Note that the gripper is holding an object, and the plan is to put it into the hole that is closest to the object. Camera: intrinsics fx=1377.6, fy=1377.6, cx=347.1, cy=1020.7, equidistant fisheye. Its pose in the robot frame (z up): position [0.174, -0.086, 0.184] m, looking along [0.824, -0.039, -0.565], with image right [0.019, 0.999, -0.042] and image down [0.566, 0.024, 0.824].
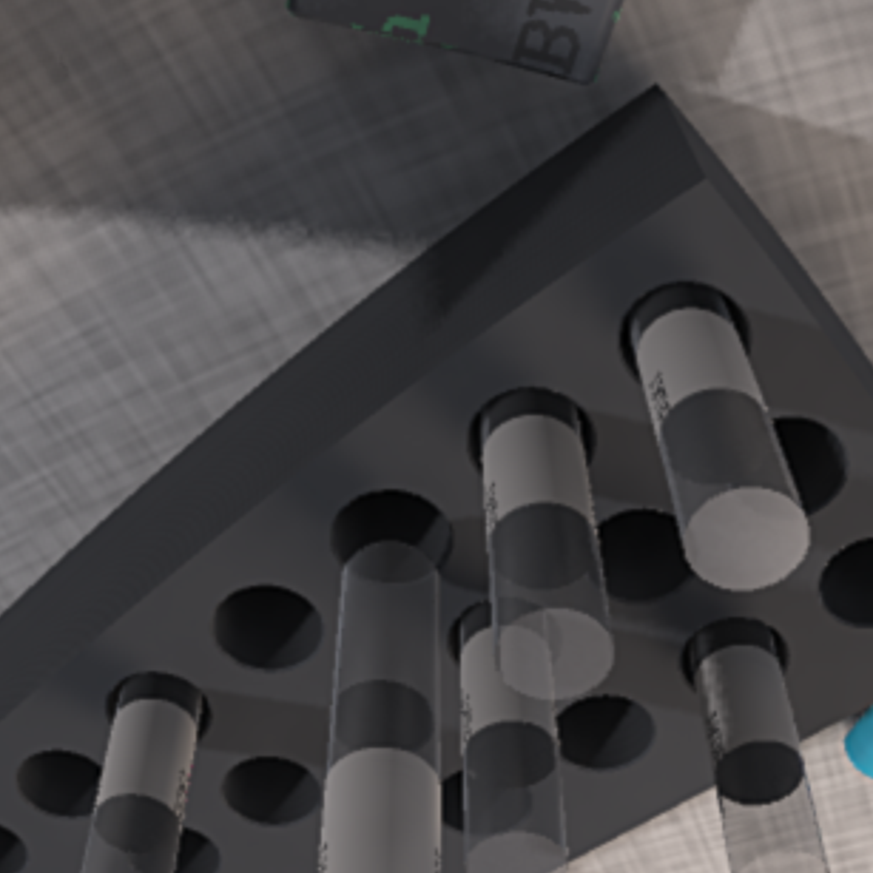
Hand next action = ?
It's lined up and straight, so guide it straight in.

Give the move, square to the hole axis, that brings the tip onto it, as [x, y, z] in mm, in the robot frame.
[0.0, 0.0, 0.0]

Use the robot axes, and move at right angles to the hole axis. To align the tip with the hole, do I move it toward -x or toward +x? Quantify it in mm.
0 mm

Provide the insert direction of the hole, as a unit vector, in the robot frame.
[0.00, 0.00, -1.00]
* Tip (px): (390, 576)
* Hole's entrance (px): (391, 539)
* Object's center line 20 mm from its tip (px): (386, 692)
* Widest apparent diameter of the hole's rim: 118 px
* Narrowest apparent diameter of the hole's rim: 93 px
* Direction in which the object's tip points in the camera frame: [0.04, -0.82, 0.57]
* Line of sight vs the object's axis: 37.0°
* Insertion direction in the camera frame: [0.04, -0.82, 0.57]
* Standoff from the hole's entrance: 7 mm
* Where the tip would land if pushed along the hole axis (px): (392, 539)
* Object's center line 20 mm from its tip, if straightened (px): (387, 692)
